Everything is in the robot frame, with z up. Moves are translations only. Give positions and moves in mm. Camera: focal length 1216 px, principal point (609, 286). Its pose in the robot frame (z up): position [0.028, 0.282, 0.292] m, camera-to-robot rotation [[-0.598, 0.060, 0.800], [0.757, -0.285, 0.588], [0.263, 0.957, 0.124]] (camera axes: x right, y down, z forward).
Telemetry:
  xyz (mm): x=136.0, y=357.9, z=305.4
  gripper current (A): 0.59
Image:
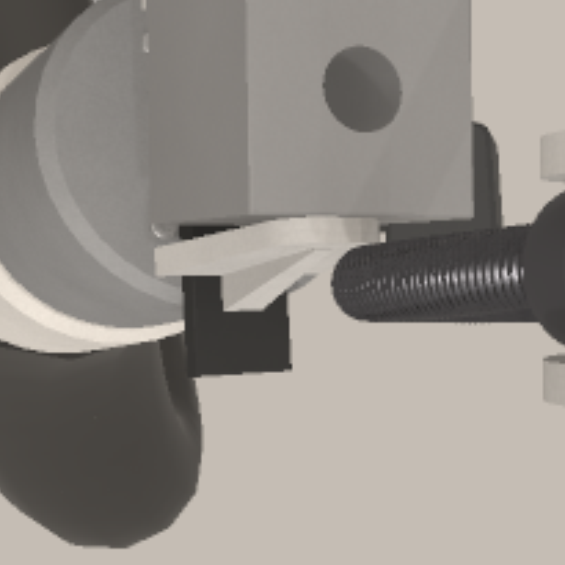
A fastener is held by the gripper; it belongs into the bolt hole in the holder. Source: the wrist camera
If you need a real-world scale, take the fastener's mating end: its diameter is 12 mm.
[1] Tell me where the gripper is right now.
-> x=136.0, y=357.9, z=305.4
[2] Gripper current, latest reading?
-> 0.59 A
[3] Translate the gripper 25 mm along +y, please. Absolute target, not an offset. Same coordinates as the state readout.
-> x=136.0, y=382.9, z=305.4
